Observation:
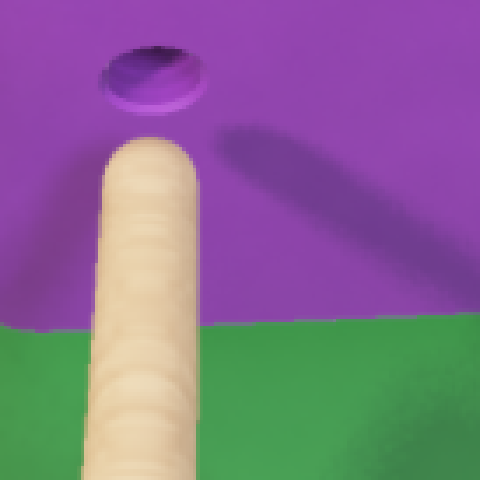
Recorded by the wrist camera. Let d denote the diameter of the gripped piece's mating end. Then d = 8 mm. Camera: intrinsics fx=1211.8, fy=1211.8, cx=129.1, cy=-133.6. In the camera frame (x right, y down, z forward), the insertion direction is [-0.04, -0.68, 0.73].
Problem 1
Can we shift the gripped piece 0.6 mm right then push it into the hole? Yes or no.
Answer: No. Swing the gripped piece's rear end 5° right, pivoting on its tip. Then make that move, and slide it straight in.
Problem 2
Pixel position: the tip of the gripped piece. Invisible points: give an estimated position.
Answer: (151, 145)
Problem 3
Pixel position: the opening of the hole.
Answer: (154, 81)
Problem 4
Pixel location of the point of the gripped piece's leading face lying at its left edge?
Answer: (130, 145)
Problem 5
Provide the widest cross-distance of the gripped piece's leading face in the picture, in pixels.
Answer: 42
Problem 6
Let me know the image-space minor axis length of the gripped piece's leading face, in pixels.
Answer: 24
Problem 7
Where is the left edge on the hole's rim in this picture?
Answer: (105, 84)
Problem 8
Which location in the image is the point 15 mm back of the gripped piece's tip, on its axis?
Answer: (145, 309)
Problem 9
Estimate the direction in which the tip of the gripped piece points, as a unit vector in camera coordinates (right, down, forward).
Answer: [0.04, -0.68, 0.73]
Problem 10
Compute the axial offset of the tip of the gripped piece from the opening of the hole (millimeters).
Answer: 6.5
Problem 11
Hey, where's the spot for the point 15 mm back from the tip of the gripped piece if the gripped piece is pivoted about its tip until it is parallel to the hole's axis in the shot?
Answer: (162, 309)
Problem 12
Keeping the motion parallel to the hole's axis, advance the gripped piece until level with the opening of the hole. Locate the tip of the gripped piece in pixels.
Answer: (147, 84)
